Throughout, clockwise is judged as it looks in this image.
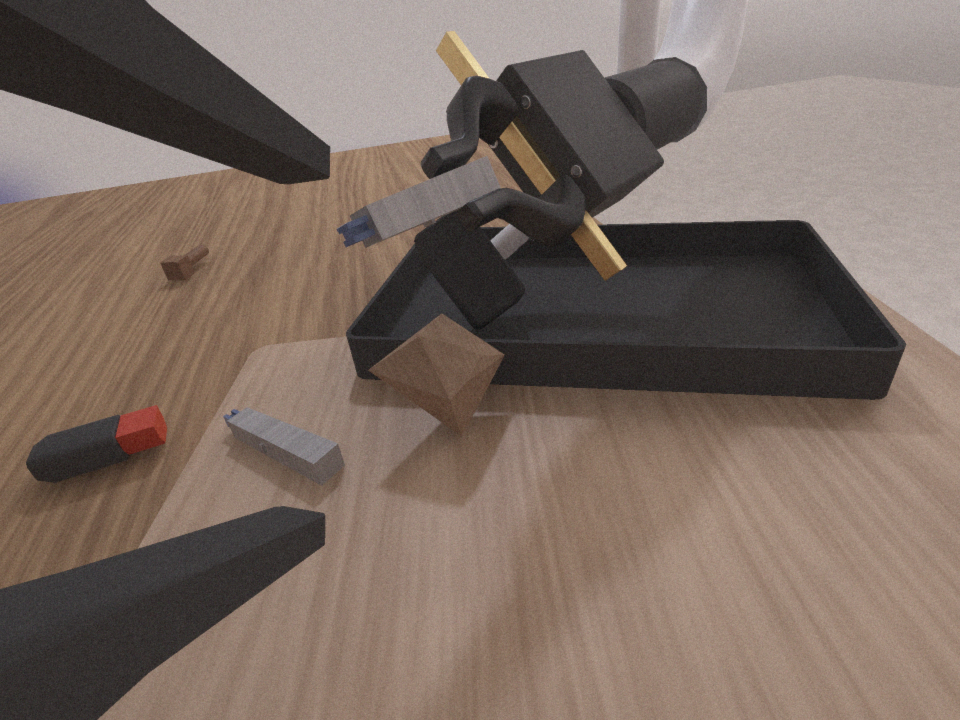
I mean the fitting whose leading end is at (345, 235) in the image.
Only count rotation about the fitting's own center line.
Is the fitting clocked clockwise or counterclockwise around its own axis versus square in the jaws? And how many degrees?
Clockwise, 17 degrees
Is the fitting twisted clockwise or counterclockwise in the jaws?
Clockwise
